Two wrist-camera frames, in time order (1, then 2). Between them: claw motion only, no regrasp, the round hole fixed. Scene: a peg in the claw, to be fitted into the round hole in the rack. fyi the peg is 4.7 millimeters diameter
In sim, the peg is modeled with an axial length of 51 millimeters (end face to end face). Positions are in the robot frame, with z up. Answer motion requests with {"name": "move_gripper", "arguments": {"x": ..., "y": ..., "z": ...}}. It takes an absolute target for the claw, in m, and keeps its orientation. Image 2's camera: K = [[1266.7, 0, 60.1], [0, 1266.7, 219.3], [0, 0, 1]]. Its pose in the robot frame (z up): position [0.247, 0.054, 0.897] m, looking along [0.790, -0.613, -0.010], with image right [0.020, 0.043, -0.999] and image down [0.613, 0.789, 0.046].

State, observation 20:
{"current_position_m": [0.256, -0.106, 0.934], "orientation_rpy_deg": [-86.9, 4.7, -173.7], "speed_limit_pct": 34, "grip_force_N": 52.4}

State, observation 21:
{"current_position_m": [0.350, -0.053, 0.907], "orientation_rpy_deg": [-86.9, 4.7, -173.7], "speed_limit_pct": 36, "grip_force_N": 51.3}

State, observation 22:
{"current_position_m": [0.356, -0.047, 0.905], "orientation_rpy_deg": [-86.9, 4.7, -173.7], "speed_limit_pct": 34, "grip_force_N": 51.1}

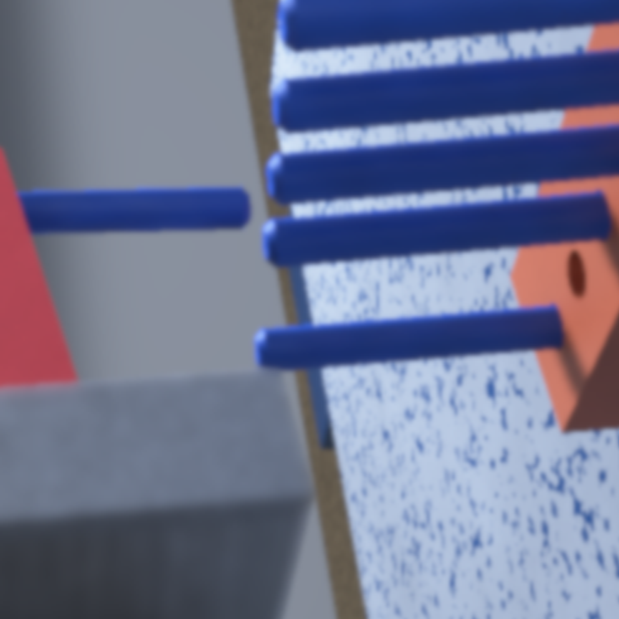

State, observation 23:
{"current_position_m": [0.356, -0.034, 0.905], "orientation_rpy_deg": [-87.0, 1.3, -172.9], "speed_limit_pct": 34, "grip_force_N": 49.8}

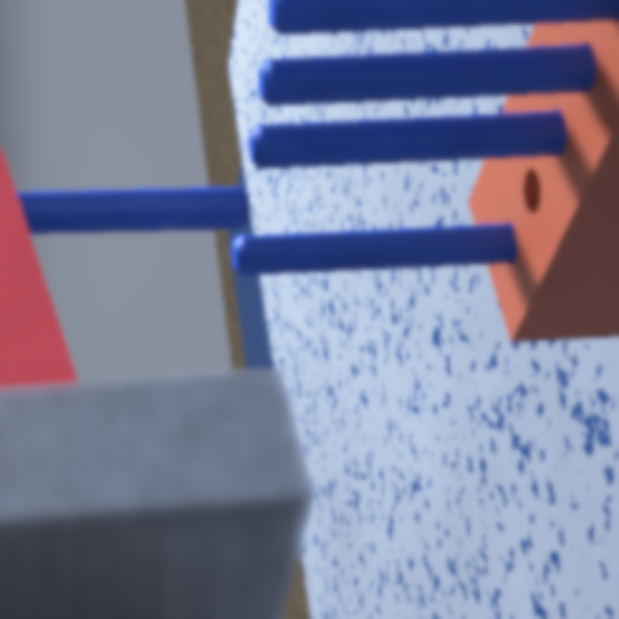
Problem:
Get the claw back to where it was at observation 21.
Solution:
{"name": "move_gripper", "arguments": {"x": 0.350, "y": -0.053, "z": 0.907}}
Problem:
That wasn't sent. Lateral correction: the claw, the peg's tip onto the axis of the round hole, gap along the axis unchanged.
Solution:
{"name": "move_gripper", "arguments": {"x": 0.356, "y": -0.035, "z": 0.905}}
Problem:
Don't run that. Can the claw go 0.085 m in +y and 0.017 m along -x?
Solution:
{"name": "move_gripper", "arguments": {"x": 0.339, "y": 0.051, "z": 0.905}}
